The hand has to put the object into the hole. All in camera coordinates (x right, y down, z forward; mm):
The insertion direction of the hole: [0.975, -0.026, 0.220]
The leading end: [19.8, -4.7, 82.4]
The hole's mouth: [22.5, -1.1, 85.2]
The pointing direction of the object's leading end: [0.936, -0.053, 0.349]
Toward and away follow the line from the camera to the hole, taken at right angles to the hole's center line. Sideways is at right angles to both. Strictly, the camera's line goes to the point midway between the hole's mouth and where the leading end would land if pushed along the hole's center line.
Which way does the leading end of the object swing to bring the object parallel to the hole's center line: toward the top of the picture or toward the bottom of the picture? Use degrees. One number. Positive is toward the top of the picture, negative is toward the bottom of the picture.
-1
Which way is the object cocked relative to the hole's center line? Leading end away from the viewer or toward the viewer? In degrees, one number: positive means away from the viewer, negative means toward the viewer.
8
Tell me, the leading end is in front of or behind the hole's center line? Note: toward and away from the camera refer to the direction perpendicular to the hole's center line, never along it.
in front
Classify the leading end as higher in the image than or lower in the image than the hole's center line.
higher
